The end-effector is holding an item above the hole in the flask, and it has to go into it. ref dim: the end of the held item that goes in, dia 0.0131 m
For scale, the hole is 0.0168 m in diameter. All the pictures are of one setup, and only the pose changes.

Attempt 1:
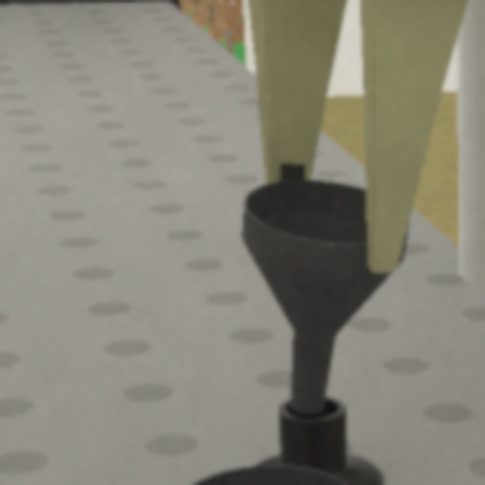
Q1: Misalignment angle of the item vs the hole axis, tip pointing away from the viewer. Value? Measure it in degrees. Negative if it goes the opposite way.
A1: +7
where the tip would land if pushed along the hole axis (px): [307, 409]
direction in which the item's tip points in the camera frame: [-0.16, 0.84, 0.52]
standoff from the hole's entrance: 1.0 mm

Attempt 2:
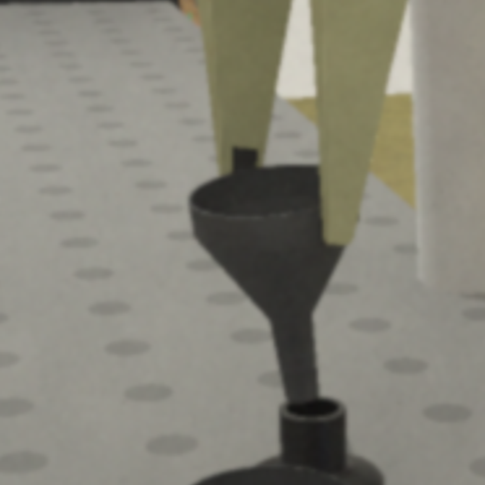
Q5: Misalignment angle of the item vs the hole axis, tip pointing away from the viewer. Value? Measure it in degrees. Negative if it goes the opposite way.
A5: +3
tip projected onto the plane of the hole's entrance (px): [303, 418]
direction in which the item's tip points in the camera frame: [0.07, 0.87, 0.50]
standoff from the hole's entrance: 7.6 mm

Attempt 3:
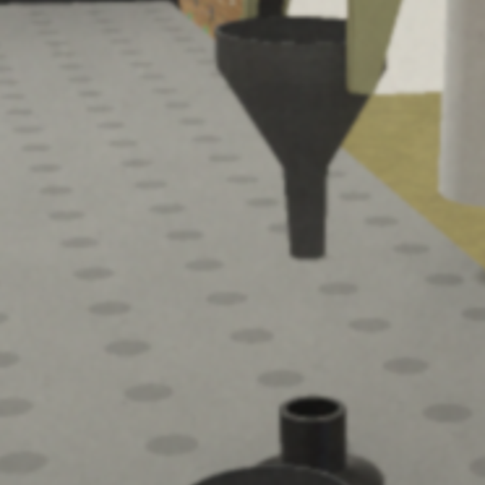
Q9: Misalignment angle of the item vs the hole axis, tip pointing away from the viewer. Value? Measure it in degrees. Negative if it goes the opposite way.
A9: 0
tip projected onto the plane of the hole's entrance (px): [311, 409]
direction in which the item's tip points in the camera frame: [-0.03, 0.90, 0.44]
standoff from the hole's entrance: 49.6 mm

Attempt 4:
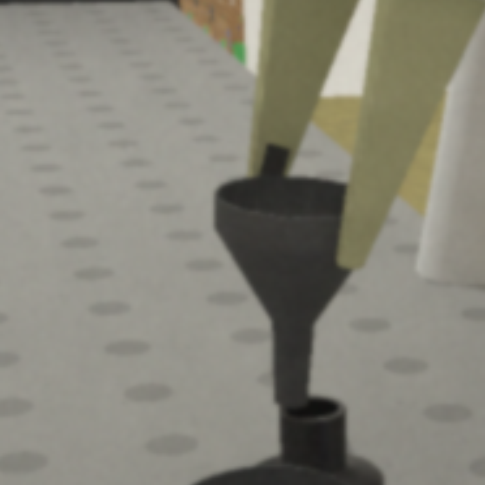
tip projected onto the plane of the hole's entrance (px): [291, 408]
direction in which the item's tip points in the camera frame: [-0.09, 0.90, 0.43]
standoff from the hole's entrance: 2.4 mm

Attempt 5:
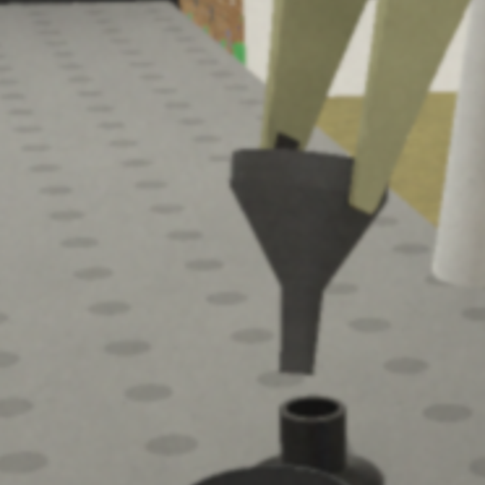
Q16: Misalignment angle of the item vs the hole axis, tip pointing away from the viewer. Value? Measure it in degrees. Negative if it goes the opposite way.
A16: -20
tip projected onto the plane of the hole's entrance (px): [297, 408]
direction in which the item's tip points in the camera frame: [-0.08, 0.99, 0.09]
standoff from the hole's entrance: 11.6 mm

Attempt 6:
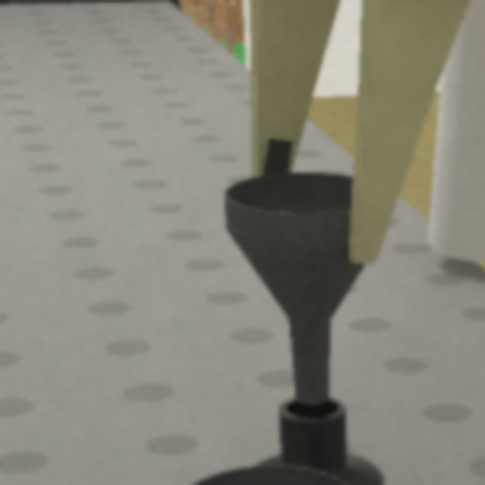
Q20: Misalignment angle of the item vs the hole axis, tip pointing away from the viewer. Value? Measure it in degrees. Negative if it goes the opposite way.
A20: 0
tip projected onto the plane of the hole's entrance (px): [312, 407]
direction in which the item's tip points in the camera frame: [-0.03, 0.90, 0.44]
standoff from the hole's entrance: 3.4 mm

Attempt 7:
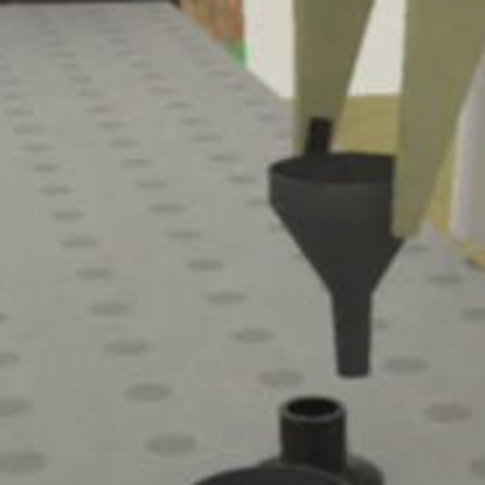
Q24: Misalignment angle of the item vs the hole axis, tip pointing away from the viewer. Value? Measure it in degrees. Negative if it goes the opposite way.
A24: -2
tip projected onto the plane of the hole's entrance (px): [353, 396]
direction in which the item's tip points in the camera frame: [-0.02, 0.91, 0.42]
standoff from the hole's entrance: 8.0 mm

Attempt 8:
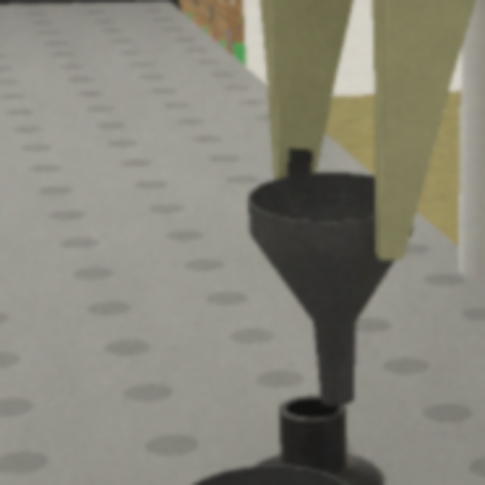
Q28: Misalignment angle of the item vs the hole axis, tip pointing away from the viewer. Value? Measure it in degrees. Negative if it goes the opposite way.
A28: +3
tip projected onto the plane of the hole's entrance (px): [337, 409]
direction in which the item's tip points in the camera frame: [-0.02, 0.87, 0.48]
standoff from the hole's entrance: 3.5 mm
